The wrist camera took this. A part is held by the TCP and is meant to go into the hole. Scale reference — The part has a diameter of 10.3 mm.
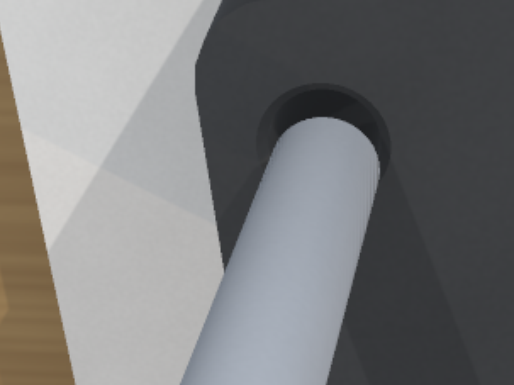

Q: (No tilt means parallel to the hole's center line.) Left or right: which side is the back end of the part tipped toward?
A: Left
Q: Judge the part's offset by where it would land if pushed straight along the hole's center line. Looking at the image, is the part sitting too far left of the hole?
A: No
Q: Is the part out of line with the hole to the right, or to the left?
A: right
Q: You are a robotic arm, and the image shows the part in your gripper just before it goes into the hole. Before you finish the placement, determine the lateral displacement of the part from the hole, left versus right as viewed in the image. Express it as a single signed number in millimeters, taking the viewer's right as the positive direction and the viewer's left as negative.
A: +1 mm
